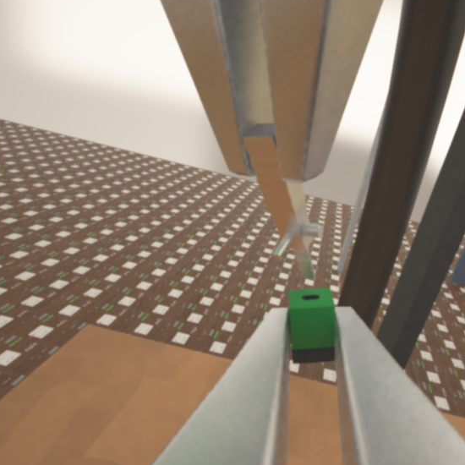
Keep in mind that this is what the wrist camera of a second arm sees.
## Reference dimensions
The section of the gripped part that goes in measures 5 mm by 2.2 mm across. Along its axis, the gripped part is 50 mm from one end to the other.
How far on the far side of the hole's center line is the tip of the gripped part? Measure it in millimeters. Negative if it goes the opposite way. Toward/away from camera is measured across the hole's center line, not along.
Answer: 5.0

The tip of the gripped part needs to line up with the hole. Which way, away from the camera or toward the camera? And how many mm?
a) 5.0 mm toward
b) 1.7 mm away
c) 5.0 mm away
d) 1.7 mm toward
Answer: a

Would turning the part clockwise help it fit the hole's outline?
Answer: No.

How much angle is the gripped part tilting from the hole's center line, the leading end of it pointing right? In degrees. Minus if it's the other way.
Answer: 11

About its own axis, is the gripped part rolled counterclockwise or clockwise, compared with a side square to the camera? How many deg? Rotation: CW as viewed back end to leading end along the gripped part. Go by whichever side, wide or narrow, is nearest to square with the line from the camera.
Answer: Can't tell exactly from this view: probably between 57° clockwise and 28° clockwise. I'd look again from closer, or from another side.

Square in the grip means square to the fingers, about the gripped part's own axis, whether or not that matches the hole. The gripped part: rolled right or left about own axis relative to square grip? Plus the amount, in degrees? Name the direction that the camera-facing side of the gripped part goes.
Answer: Can't tell exactly from this view: probably between 13° left and 17° right. A closer look or another angle would help.

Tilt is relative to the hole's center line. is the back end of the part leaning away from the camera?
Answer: no

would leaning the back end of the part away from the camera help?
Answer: yes

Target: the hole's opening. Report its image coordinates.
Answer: (310, 297)

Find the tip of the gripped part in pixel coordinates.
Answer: (308, 276)

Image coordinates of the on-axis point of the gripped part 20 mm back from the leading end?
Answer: (294, 228)

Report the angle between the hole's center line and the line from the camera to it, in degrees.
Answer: 59°

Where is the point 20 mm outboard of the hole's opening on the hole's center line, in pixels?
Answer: (309, 239)

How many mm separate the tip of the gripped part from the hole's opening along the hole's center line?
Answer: 4.9 mm

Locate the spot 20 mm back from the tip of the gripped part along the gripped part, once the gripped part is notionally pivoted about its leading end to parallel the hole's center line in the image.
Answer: (307, 217)

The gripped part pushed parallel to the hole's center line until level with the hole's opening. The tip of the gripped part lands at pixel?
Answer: (309, 289)

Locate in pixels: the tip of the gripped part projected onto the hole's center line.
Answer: (310, 283)
